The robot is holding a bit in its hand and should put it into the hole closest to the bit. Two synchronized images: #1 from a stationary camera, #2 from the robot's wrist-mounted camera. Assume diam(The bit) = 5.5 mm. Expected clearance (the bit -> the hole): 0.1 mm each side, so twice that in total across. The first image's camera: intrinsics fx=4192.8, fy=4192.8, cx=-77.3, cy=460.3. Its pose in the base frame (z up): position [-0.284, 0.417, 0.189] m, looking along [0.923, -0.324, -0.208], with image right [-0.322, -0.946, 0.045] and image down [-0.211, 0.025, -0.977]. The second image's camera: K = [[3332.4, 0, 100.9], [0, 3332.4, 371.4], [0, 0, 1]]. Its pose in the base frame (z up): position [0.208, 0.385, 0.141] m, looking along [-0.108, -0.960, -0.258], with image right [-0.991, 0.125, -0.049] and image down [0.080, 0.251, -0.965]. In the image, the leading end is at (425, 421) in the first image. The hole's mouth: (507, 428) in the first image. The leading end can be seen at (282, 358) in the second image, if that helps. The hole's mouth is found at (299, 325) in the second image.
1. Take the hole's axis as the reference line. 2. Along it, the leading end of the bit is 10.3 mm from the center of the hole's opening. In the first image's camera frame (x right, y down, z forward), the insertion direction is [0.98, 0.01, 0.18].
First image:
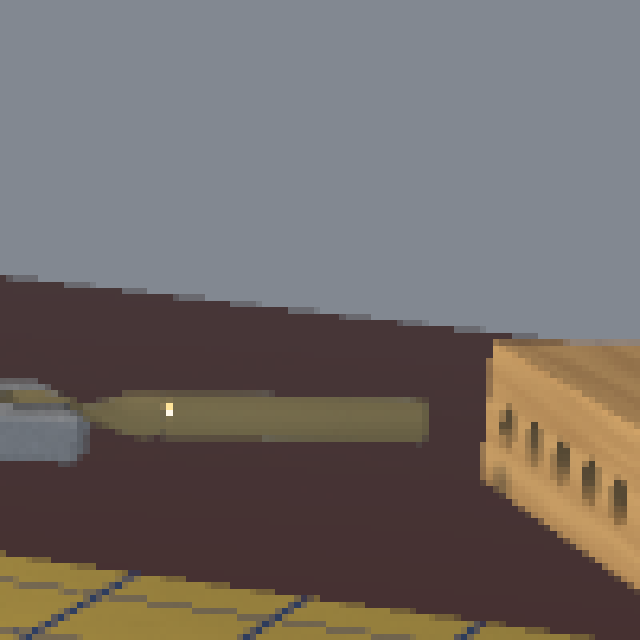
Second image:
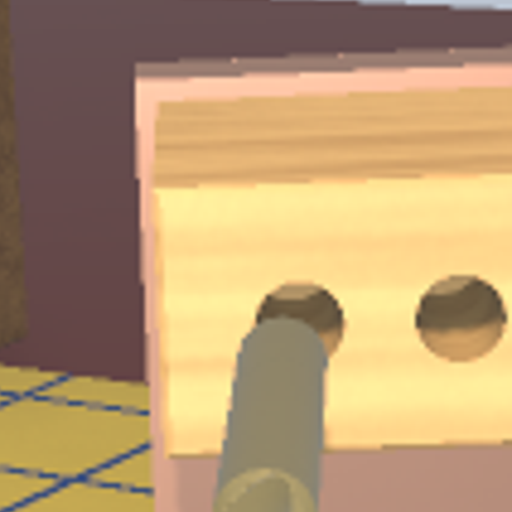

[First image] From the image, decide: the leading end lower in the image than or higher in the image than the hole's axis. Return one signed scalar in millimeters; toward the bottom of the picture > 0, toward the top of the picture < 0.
-1

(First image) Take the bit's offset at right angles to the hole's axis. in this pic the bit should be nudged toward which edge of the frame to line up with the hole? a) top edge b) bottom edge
b

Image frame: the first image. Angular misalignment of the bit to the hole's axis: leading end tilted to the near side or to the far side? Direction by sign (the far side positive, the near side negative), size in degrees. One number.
-3

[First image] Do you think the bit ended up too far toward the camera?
No
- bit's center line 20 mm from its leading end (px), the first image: (266, 417)
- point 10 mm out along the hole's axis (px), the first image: (430, 427)
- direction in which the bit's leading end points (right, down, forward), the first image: [0.99, 0.02, 0.13]
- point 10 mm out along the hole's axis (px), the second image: (304, 365)
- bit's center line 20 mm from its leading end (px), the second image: (272, 451)
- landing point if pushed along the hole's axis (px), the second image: (278, 317)
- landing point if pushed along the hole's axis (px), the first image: (504, 421)
